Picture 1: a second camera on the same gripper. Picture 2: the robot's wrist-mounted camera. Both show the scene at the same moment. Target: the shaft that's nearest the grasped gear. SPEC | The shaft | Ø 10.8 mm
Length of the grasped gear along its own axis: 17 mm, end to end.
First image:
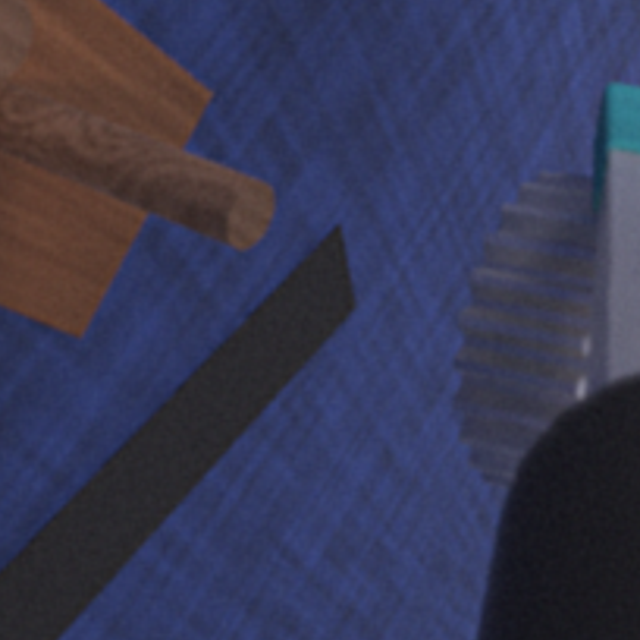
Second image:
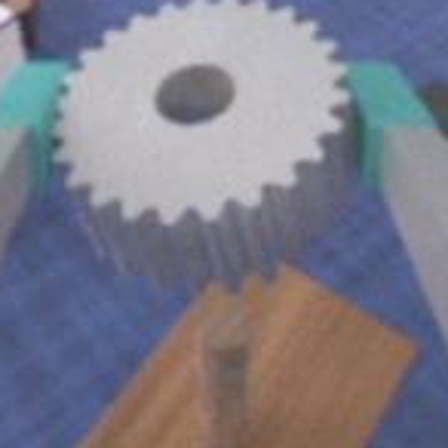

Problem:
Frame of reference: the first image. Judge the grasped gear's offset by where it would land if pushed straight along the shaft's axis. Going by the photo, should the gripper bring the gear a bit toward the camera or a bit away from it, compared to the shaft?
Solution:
A bit away from the camera, 3.7 mm.
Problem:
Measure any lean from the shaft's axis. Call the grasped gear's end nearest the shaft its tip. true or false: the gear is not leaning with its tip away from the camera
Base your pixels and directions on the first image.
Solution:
false
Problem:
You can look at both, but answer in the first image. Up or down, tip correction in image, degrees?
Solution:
Up 9.5°
